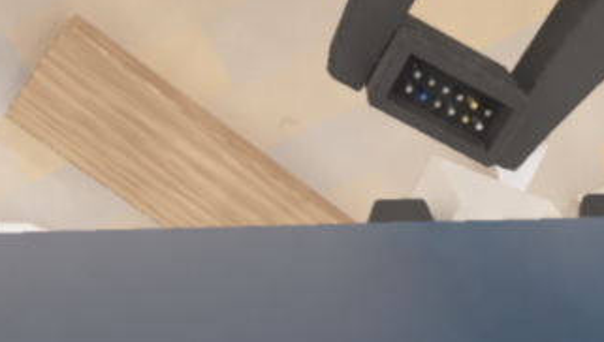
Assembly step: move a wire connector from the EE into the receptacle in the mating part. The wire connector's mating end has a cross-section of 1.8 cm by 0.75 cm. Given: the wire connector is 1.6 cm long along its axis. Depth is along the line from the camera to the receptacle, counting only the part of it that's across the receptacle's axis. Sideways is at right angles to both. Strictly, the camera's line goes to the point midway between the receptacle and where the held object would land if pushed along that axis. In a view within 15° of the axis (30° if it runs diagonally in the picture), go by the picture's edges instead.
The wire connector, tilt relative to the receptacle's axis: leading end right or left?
Left
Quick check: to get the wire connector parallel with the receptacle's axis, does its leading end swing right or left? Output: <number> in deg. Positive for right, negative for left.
+5
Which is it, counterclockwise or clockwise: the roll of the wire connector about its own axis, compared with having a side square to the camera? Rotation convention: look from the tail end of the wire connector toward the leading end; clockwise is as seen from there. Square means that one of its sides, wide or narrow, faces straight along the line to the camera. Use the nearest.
Counterclockwise
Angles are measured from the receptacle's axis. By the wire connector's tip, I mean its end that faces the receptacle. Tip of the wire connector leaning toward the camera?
Yes
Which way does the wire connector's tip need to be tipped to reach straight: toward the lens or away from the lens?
Away from the lens, by 8°.
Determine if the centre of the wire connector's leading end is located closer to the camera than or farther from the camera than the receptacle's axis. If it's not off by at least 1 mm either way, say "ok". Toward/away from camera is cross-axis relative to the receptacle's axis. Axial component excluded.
Farther
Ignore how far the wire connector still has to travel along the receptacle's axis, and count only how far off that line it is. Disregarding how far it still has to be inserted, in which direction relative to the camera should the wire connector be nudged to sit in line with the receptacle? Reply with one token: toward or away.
toward
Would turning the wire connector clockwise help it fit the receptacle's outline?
Yes.
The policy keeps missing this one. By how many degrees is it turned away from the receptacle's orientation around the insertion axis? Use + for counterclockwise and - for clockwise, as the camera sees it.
3°
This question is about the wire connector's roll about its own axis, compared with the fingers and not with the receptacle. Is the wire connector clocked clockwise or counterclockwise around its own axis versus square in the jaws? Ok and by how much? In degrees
Clockwise, 27°
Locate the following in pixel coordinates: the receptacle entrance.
(449, 104)
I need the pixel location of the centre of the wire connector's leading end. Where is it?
(479, 202)
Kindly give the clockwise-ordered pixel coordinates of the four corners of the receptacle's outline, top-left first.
(410, 52), (514, 109), (487, 152), (384, 98)
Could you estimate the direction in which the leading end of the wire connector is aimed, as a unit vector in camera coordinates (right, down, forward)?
[-0.13, -0.51, 0.85]
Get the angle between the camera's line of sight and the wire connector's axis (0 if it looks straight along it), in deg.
31°
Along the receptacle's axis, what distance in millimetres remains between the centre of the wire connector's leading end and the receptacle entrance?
25.5 mm
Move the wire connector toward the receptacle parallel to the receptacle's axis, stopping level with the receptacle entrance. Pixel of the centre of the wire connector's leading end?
(454, 142)
